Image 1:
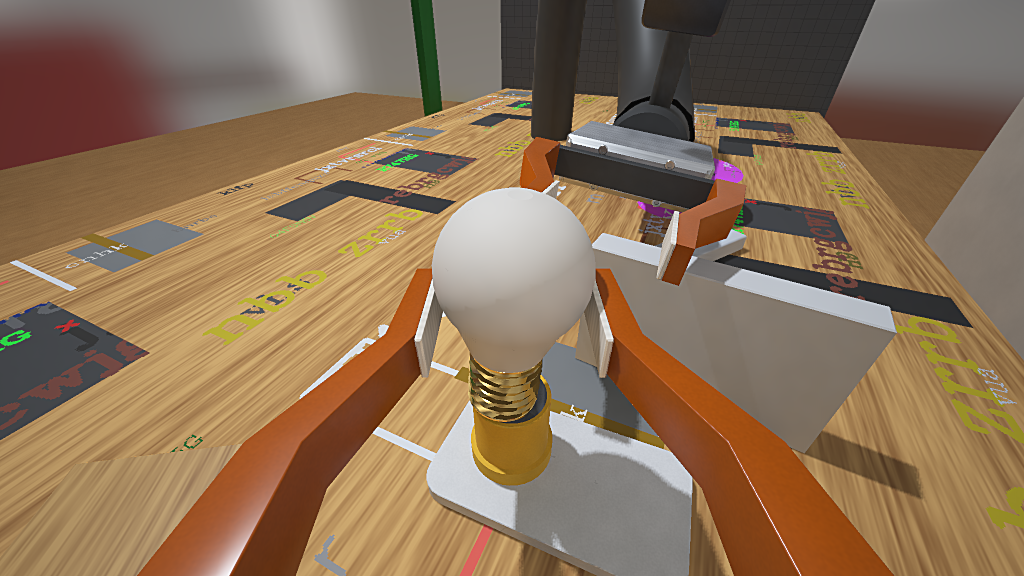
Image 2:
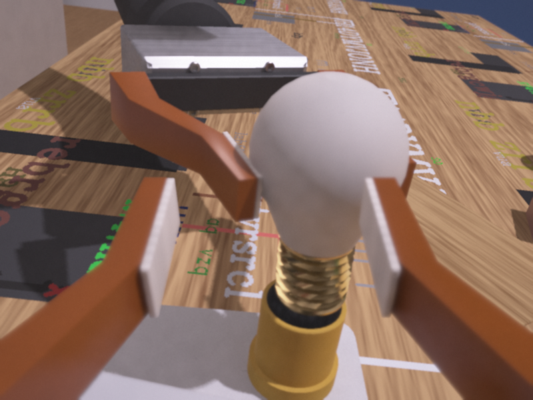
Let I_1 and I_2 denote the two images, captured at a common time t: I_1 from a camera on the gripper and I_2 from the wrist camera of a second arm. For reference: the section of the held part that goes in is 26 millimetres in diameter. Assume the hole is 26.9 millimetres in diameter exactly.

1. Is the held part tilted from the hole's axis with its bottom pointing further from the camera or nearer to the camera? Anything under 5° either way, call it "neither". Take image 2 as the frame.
neither
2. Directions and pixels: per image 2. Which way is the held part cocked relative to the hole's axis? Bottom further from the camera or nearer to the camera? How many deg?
further, 2°
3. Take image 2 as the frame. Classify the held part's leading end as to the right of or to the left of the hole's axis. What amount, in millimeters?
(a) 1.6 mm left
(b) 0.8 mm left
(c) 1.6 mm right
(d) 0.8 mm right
c
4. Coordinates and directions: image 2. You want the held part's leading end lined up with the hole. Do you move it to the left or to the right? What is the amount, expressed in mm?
left, 1.6 mm
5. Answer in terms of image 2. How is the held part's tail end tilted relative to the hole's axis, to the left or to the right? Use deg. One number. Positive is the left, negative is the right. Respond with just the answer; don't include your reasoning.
3
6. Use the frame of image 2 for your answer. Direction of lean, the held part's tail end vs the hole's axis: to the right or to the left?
left
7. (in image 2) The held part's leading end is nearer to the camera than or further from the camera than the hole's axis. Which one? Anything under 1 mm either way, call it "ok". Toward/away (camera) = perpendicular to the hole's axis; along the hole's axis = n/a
further
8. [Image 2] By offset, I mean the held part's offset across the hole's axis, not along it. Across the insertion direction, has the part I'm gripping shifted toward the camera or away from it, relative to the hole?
It has shifted away from the camera.
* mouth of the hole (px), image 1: [511, 393]
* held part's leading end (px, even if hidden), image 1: [502, 394]
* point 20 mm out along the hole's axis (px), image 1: [511, 355]
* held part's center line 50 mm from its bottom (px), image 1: [512, 284]
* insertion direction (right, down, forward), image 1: [0.00, 0.81, 0.58]
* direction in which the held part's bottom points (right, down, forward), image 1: [-0.07, 0.81, 0.58]
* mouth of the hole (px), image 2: [304, 301]
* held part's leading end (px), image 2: [310, 292]
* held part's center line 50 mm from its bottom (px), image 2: [325, 168]
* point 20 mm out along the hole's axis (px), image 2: [313, 255]
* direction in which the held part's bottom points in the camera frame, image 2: [-0.04, 0.84, 0.53]
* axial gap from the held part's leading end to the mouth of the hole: 1.8 mm
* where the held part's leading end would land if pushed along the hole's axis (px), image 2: [310, 296]
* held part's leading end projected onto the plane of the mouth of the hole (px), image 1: [502, 397]
